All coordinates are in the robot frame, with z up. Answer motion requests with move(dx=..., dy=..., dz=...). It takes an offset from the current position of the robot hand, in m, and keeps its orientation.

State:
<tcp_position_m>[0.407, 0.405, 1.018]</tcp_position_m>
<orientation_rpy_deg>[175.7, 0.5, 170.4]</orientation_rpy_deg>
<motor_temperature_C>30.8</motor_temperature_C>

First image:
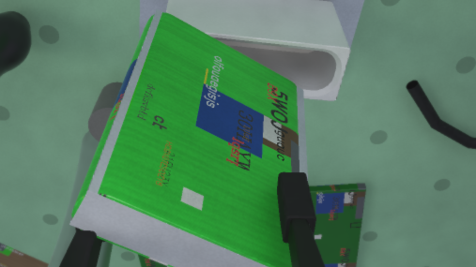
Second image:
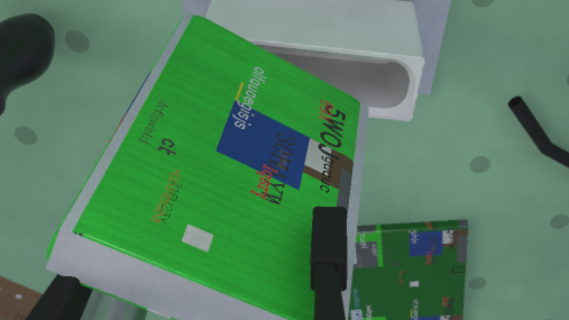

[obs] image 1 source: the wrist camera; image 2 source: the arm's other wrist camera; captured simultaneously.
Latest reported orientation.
[175.7, 0.5, 170.4]
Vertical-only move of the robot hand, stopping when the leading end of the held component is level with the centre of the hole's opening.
move(dx=0.000, dy=0.000, dz=-0.006)
